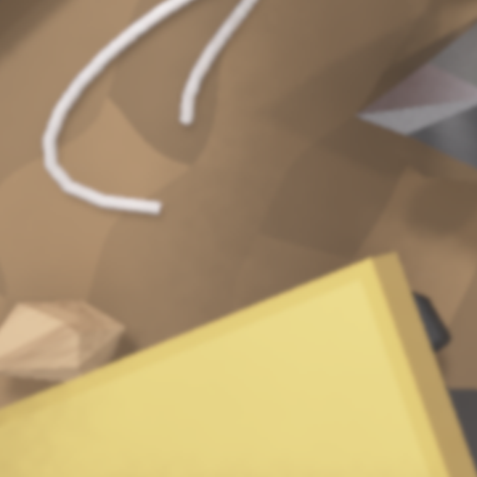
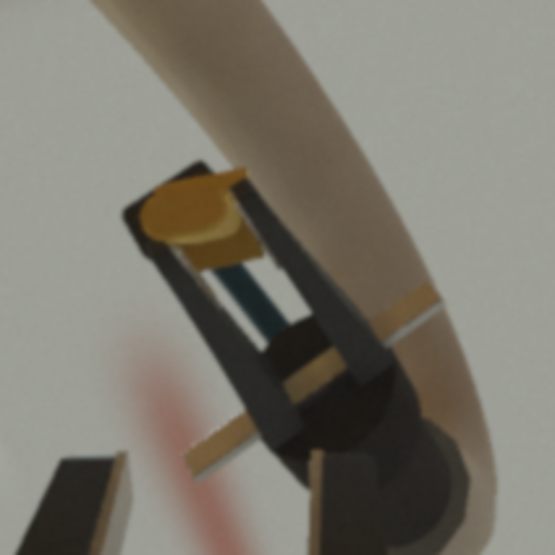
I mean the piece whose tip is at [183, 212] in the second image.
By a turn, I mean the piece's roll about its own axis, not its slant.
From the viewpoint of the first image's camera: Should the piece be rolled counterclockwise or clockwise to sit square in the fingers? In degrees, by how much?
clockwise, 21.7 degrees

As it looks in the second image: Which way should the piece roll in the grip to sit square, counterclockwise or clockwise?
counterclockwise

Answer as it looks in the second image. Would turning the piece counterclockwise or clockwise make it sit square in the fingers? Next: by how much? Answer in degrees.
counterclockwise, 21.7 degrees
